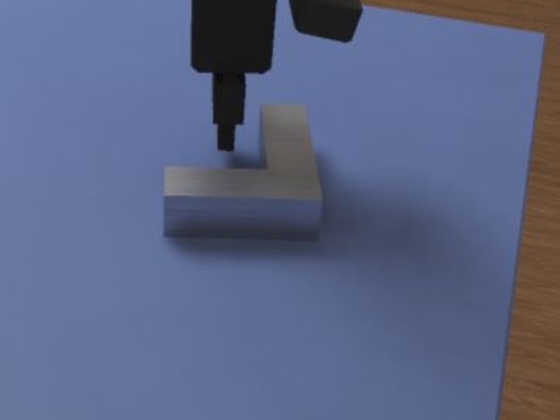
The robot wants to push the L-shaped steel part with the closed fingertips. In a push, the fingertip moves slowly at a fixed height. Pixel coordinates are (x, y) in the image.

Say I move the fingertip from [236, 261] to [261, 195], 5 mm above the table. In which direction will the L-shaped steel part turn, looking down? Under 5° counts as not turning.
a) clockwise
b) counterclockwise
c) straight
c
